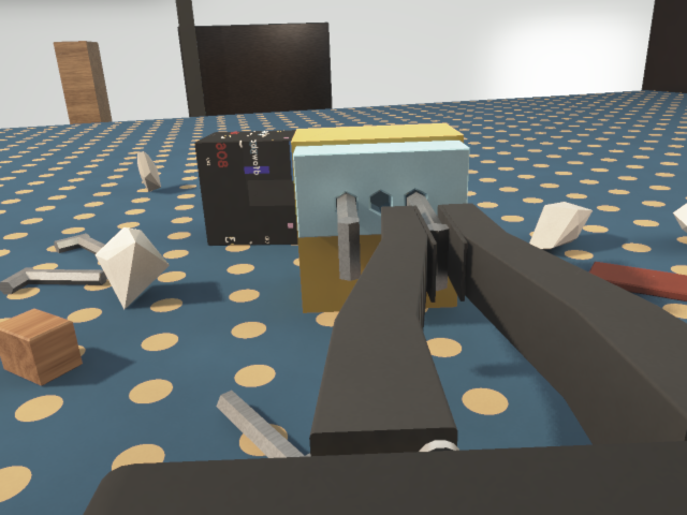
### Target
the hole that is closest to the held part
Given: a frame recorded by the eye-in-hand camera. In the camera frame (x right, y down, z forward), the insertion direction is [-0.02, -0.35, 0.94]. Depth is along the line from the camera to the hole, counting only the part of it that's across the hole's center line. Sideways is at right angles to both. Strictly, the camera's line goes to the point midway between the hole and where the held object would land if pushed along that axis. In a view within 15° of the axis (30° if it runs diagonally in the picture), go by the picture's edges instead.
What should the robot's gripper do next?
It's lined up and straight, so push it straight in.
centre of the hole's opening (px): (415, 201)
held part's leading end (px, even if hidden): (415, 202)
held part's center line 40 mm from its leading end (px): (435, 238)
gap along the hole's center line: 0.001 m
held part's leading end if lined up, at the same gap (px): (415, 202)
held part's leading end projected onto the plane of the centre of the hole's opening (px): (415, 201)
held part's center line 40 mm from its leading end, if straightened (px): (435, 238)
